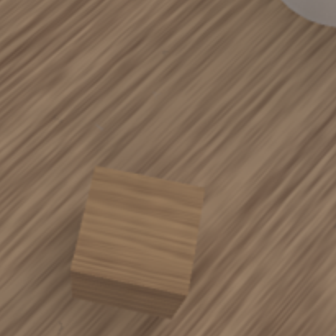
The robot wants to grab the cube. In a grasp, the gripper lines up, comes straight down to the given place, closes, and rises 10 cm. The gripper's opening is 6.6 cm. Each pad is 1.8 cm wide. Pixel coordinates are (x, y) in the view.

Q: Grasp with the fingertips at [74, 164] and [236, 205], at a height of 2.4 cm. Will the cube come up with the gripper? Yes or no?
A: Yes
